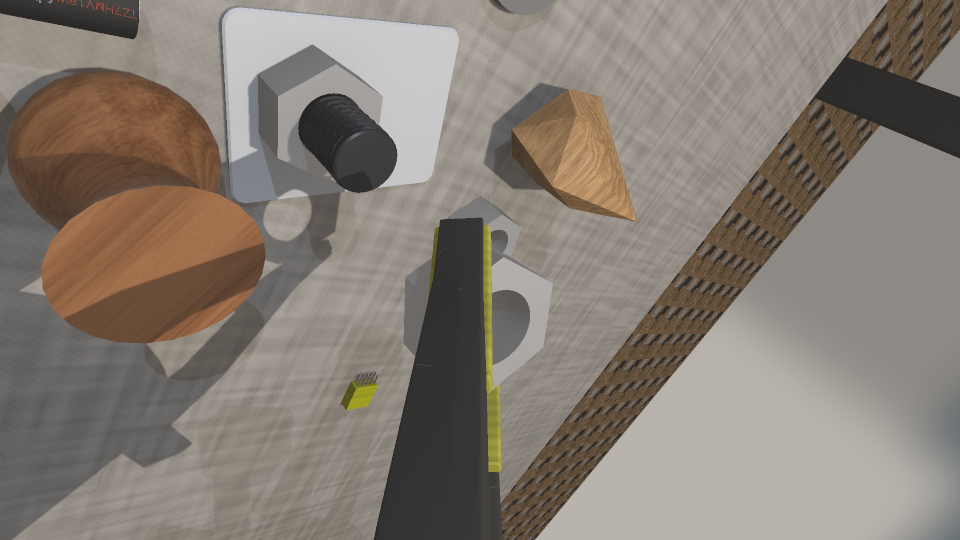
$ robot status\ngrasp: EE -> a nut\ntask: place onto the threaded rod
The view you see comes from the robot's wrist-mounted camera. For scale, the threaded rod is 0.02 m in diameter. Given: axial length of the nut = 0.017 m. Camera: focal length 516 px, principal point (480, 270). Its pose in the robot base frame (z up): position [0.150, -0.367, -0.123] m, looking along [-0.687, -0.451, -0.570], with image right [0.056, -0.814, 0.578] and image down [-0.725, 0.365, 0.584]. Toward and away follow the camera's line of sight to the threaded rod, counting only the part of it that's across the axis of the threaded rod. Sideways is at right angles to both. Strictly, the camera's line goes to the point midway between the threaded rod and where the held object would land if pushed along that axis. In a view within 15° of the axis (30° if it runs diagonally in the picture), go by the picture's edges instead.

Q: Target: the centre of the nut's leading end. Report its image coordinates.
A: (460, 299)
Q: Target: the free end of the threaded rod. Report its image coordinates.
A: (367, 163)
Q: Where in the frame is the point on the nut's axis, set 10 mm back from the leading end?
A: (480, 316)
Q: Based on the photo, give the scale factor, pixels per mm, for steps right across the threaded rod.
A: 3.6
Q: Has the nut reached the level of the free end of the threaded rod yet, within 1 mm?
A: No
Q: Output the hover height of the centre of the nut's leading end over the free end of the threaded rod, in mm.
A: 40.3
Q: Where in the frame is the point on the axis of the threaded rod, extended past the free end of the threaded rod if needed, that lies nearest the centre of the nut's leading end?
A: (446, 244)
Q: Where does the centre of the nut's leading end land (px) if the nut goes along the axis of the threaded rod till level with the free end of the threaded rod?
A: (387, 218)
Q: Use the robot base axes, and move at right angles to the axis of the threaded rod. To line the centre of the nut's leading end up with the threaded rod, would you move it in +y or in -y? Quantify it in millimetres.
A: 4.5 mm +y
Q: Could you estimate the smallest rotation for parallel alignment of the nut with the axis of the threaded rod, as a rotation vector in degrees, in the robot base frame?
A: [3, -16, 0]
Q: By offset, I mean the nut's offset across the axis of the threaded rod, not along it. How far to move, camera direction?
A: 20.4 mm toward the camera.
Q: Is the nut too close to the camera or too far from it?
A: Too far
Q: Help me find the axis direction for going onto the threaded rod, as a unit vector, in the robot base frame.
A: [0.00, 0.00, -1.00]
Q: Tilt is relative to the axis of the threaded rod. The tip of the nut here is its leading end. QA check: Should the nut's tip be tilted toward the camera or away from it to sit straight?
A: The tip should be tilted 15.5° toward the camera.
